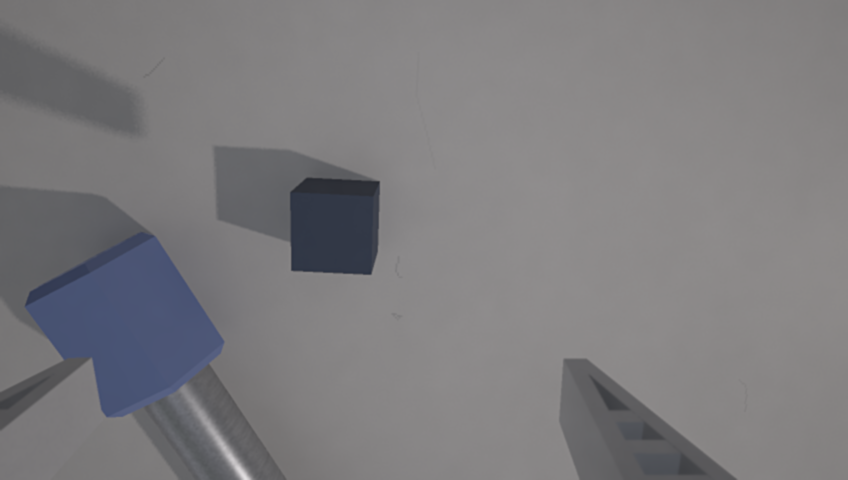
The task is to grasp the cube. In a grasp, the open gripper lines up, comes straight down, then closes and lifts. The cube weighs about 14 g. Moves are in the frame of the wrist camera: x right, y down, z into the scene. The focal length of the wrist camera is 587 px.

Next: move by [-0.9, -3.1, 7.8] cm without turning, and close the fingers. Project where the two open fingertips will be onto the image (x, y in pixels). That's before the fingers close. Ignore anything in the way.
[206, 230] and [475, 230]

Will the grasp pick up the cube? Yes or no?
Yes
